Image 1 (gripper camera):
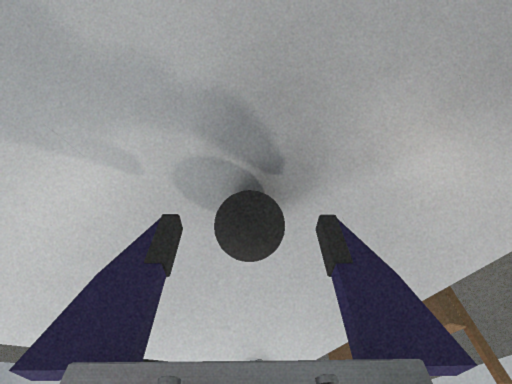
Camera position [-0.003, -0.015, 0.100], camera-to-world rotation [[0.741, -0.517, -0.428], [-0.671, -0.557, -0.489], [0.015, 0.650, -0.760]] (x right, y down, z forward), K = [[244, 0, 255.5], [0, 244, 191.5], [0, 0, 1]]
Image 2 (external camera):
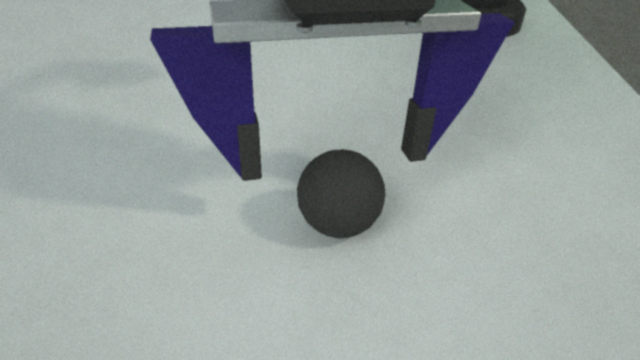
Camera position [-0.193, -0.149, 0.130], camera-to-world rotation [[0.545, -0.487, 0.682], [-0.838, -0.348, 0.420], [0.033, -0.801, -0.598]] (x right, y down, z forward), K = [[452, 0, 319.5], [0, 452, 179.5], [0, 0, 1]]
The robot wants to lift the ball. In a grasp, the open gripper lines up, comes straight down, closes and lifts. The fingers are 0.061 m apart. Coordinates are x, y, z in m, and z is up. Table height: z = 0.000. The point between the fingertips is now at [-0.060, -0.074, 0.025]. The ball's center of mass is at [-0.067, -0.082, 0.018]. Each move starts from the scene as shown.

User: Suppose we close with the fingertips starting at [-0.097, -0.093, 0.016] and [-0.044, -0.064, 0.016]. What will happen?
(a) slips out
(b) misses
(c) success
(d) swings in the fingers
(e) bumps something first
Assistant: c

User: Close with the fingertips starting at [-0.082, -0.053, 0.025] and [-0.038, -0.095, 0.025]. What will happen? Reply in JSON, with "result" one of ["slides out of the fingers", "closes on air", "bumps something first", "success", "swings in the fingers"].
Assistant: {"result": "slides out of the fingers"}

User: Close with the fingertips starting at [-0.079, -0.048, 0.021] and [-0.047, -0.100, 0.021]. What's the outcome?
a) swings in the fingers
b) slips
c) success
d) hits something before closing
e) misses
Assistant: c
